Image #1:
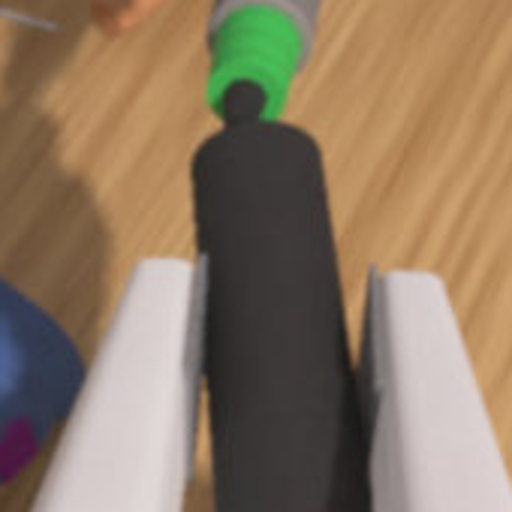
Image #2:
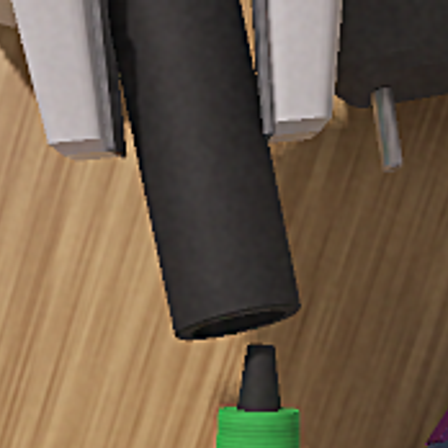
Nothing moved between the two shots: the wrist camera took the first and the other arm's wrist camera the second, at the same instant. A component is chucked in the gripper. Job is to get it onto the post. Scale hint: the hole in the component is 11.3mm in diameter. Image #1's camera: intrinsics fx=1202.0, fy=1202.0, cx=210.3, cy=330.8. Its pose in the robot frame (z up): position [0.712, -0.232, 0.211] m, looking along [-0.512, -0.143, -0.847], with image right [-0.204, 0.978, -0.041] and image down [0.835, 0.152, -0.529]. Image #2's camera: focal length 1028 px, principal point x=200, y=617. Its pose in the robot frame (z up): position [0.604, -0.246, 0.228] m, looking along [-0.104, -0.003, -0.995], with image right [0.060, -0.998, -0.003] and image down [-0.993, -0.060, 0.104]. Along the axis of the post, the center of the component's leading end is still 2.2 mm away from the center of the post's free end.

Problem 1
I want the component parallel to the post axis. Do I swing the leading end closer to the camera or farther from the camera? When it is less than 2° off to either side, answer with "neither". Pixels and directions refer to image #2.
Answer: farther
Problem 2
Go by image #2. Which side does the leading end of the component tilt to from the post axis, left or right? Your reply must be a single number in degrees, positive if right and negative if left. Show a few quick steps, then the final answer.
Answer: Leading end at x=238, y=324
30 mm back along its center line: x=183, y=56
If it were straight, that would be at x=244, y=33
The difference has a component of 62.1 px left
At about 9.1 px/mm, that's 62.1 / 9.1 = 6.8 mm
Its back end leans asin(6.8 / 30) = 13° that way, so its leading end points right
=> +13
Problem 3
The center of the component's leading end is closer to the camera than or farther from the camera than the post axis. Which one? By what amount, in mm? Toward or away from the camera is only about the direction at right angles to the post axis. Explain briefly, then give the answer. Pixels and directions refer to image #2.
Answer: Image #2: leading end at x=238, y=324, post at x=260, y=344
Image #1: leading end at x=256, y=163, post at x=236, y=135
Let g be the gap along the axis, d the offset away from image #2's camera, and s the offset to the right in image #2
s ≈ -2.7 mm
In image #2 it looks 2.3 mm out along the axis: 1.0 g + 0.03 d = 2.3
In image #1 it looks 2.5 mm out along the axis: 0.63 g + 0.77 d + 0.11 s = 2.5
Solving: g = 2.2 mm, d = 1.8 mm
=> farther, 1.8 mm
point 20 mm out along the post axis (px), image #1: x=206, y=257
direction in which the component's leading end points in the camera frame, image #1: [-0.06, -0.84, 0.54]
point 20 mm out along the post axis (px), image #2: x=265, y=154
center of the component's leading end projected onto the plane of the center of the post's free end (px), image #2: x=237, y=343
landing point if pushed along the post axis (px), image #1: x=258, y=151
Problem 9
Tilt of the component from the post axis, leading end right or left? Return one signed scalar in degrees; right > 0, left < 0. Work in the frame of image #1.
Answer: -14
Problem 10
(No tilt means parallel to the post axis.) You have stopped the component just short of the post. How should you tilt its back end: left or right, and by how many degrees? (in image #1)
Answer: Left, 14°
